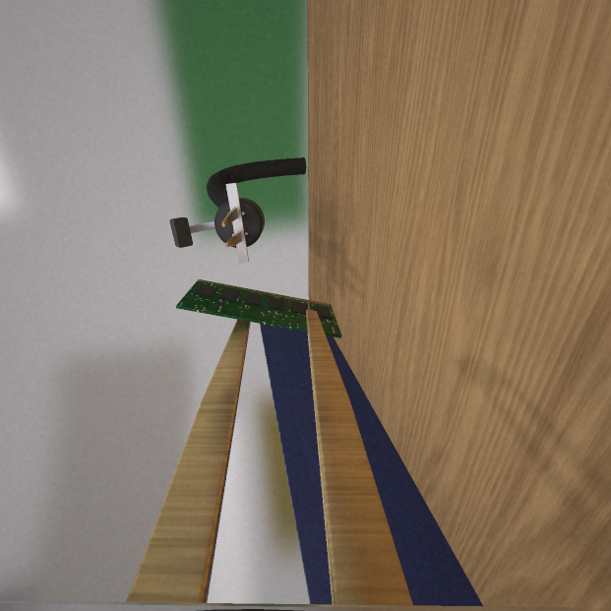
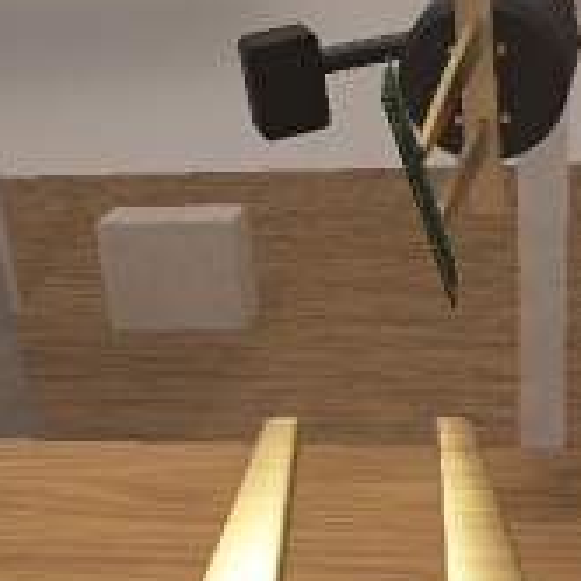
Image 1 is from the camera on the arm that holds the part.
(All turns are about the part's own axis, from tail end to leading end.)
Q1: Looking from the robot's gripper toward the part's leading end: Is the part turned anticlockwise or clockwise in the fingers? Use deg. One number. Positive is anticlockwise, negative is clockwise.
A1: -12
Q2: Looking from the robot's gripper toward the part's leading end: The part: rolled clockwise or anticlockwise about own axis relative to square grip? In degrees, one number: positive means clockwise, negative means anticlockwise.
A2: 12
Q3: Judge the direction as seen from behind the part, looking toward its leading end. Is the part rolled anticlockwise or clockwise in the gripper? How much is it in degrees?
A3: 12° clockwise
